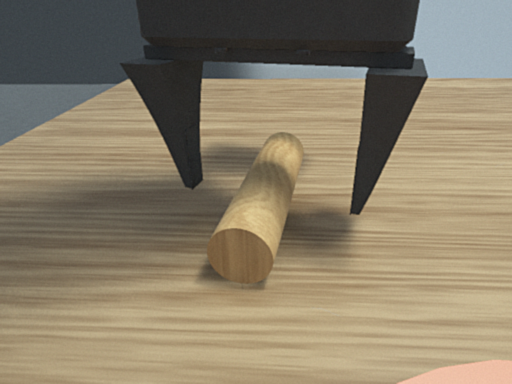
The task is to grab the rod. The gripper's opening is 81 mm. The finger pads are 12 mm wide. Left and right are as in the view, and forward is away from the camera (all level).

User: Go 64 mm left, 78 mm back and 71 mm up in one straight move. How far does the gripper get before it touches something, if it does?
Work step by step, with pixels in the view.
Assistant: Path of the gripper's tip: [269, 196] to [1, 91]
Height above the table: 10 mm to 81 mm
Nothing is in the way.
Answer: All the way
